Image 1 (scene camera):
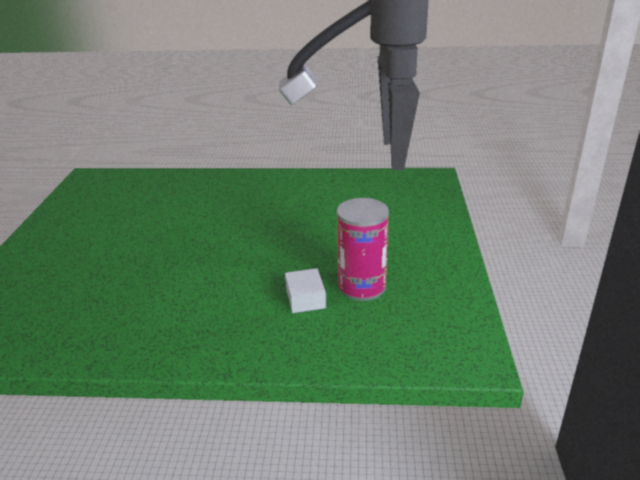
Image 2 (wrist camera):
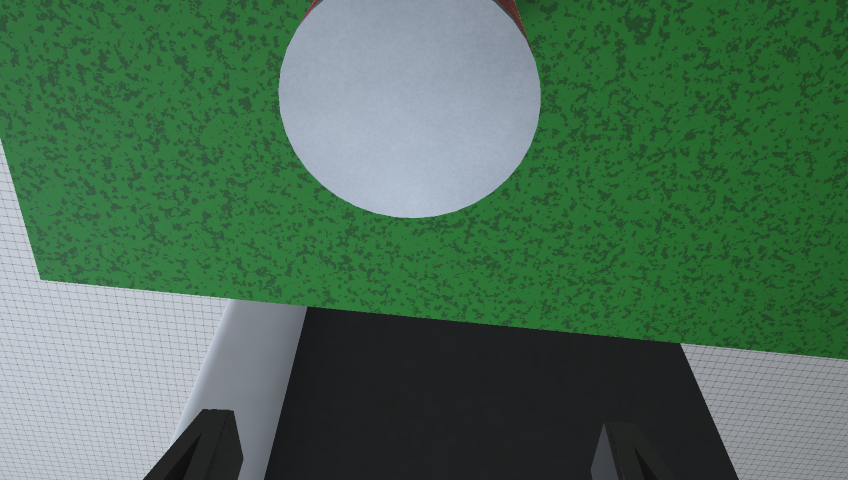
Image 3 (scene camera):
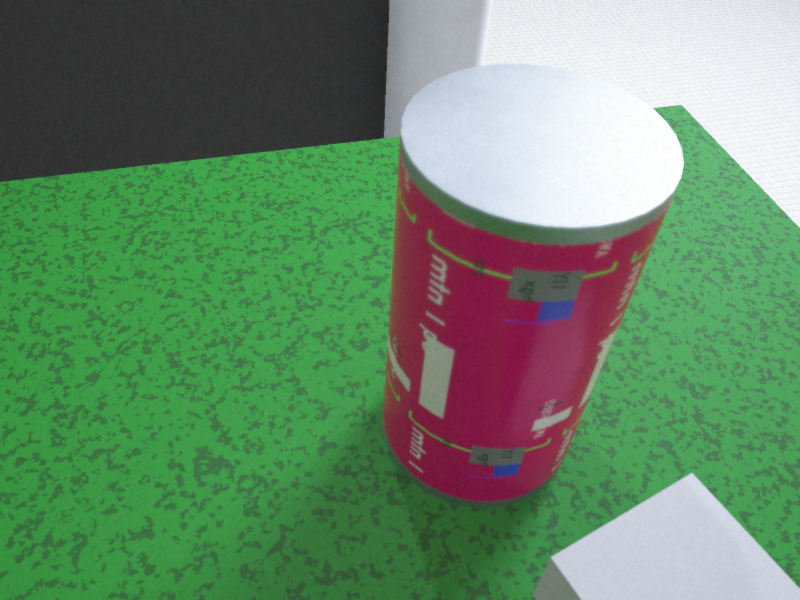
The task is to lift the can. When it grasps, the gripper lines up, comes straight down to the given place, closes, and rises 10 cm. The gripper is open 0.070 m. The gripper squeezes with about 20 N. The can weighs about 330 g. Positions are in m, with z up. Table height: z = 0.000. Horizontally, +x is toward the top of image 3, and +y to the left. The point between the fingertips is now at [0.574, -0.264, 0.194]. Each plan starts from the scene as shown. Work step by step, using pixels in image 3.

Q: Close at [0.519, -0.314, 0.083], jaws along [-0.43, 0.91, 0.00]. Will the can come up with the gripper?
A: Open fingertips: [531, 356] and [747, 278]
Their height above the table: 0.083 m
Way in: a finger hits the can at [544, 216].
Answer: No

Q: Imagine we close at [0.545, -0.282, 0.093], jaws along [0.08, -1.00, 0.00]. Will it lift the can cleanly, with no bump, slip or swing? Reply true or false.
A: Open fingertips: [388, 216] and [642, 213]
Their height above the table: 0.093 m
Way in: clear.
The fingers overlap it by 0.029 m from their tips.
Width at the pads: 0.065 m
Once gripped, the pads press on it head-on.
Weight: about 330 g
Center of mass: [500, 308], 0.006 m horizontally from the middle of where it's gripped
The pads can hold that.
Answer: true
